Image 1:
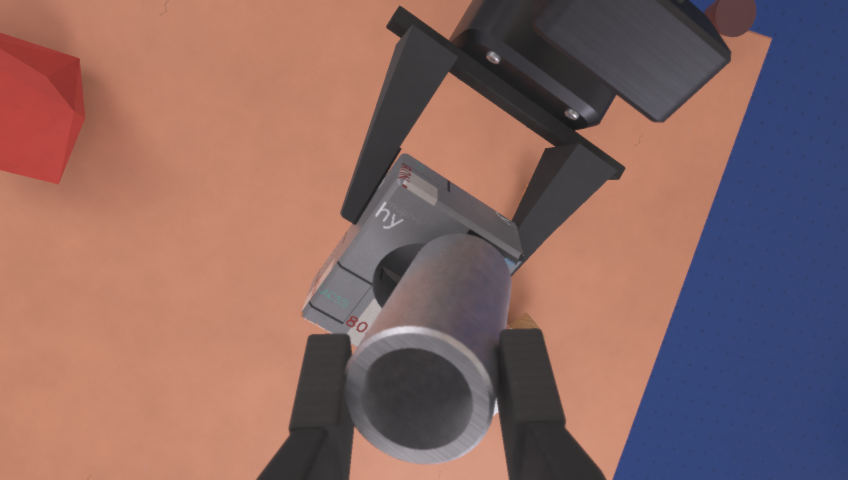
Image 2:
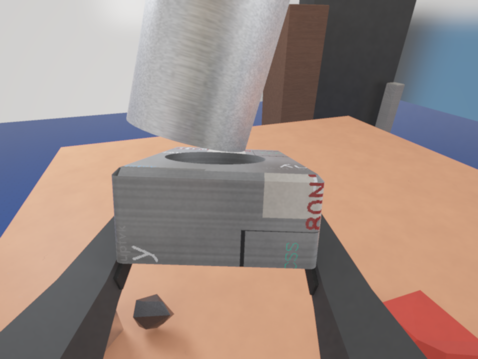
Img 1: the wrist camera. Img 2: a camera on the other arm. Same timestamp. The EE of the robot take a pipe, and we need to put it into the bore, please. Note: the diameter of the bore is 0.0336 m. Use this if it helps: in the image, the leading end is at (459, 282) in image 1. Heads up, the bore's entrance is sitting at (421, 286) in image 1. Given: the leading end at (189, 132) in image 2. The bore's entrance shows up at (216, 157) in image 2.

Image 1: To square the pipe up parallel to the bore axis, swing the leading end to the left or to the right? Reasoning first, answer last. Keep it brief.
Leading end at (459, 282)
50 mm back along its center line: (433, 353)
If it were straight, that would be at (463, 390)
The difference has a component of 30.9 px to the left
At about 4.02 px/mm, that's 30.9 / 4.02 = 7.7 mm
Its back end leans asin(7.7 / 50) = 9° that way, so its leading end points to the right
Answer: left

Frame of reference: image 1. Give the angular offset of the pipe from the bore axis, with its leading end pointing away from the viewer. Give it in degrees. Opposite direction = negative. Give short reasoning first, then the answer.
If it were straight, the pipe would be seen about 33° from end-on
It's seen about 22° from end-on
Its back end leans 33 - 22 = 11° toward the viewer, so its leading end points away from the viewer
Answer: 11

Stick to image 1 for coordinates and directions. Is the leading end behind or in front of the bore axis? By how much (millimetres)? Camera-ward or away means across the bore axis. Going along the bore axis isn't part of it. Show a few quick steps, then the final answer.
Image 1: leading end at (459, 282), bore at (421, 286)
Image 2: leading end at (189, 132), bore at (216, 157)
Let g be the gap along the axis, d the offset away from image 1's camera, and s the offset to the right in image 1
s ≈ 12.7 mm
In image 1 it looks -2.0 mm out along the axis: 0.55 g + 0.84 d - 0.05 s = -2.0
In image 2 it looks 6.6 mm out along the axis: 0.99 g + 0.1 d - 0.06 s = 6.6
Solving: g = 8.1 mm, d = -7.0 mm
Answer: 7.0 mm in front

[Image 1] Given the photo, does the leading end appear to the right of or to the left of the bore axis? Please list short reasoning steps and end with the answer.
Leading end at (459, 282), bore at (421, 286)
Gap along the axis ≈ 8.1 mm
Pushed straight in, it lands at (459, 269)
Its miss has a component of 37.8 px to the right
Scale that way ≈ 2.96 px/mm
Offset = 37.8 / 2.96 = 12.8 mm
Answer: right

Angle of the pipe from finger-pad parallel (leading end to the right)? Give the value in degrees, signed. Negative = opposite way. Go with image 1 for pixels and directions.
11

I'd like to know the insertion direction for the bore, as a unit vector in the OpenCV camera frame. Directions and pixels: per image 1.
[0.03, -0.48, 0.88]

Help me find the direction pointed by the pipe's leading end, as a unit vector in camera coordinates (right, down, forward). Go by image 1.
[0.18, -0.28, 0.94]

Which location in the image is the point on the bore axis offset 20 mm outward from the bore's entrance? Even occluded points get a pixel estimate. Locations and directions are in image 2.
(217, 95)

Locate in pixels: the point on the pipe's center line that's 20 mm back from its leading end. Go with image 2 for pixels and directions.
(206, 59)

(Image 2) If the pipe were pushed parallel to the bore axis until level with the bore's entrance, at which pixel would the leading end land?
(189, 161)

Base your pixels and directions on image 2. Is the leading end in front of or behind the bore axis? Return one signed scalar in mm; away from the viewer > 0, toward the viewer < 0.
-11.9

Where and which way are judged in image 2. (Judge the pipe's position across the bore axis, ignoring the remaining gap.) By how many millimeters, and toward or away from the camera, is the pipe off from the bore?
11.9 mm toward the camera.
